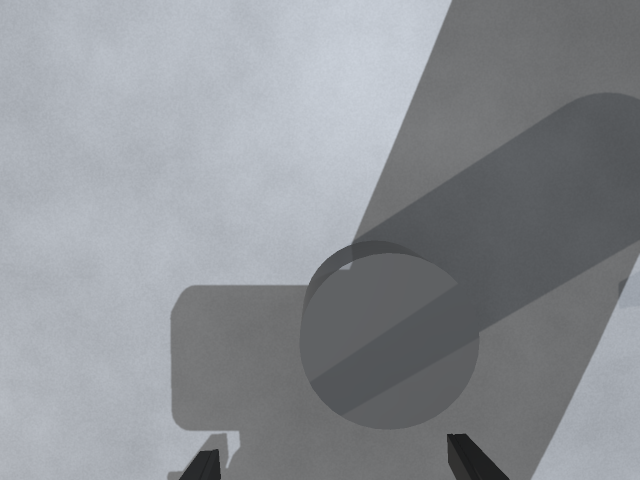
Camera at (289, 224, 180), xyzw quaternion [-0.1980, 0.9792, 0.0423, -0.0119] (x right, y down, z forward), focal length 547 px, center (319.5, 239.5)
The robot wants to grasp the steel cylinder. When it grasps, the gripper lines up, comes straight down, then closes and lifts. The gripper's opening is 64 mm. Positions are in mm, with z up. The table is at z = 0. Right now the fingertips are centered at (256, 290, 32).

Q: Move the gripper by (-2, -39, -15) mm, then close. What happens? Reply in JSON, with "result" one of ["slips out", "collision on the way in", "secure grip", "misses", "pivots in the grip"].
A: {"result": "secure grip"}

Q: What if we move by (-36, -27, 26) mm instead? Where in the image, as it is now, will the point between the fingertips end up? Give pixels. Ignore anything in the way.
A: (525, 463)

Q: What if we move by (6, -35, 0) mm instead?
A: (362, 335)
